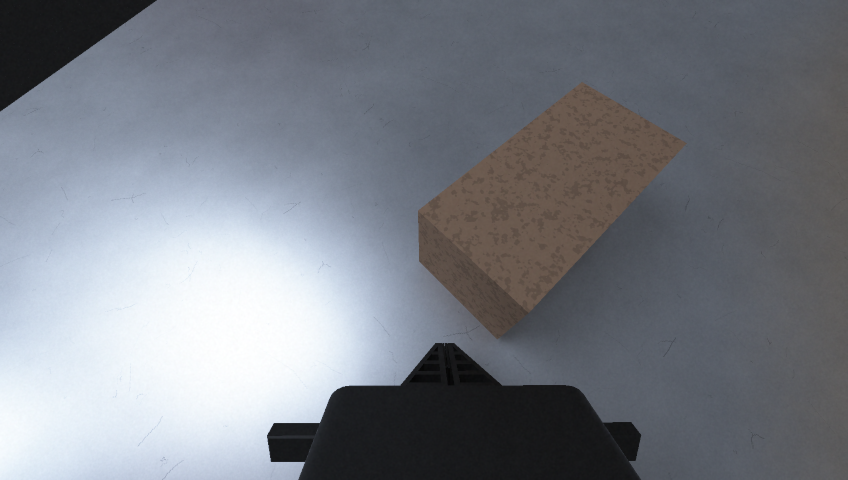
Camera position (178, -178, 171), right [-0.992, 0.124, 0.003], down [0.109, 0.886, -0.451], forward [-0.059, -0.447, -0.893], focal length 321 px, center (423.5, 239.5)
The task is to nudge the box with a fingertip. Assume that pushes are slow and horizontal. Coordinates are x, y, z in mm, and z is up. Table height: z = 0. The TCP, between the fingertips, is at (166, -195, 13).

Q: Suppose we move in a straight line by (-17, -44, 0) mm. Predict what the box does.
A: It slides, and turns clockwise by about 10° (seen from above).

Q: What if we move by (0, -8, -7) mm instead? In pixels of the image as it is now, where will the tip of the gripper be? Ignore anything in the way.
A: (441, 343)
